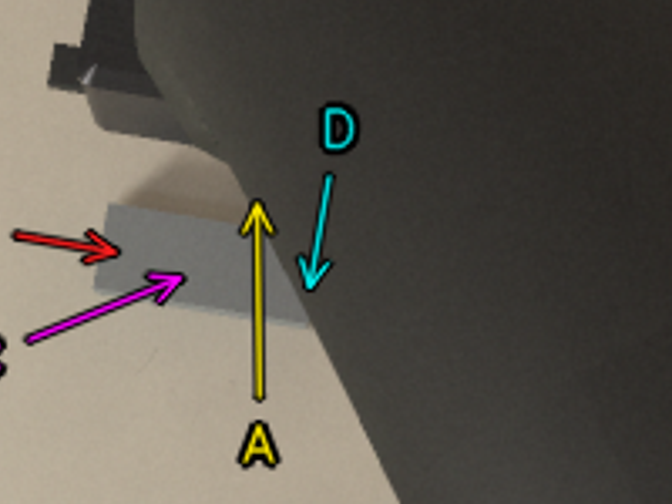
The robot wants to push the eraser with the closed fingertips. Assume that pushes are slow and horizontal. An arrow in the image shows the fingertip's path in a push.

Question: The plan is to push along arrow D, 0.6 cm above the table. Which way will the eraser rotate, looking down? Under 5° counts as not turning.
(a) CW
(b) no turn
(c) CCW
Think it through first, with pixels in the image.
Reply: The push goes from (329, 175) to (309, 287).
In the image, it goes mostly down.
The center of mass is at (208, 266).
The push's line passes right of the center of mass.
Pushing down, right of the center of mass, turns it clockwise.
Answer: a
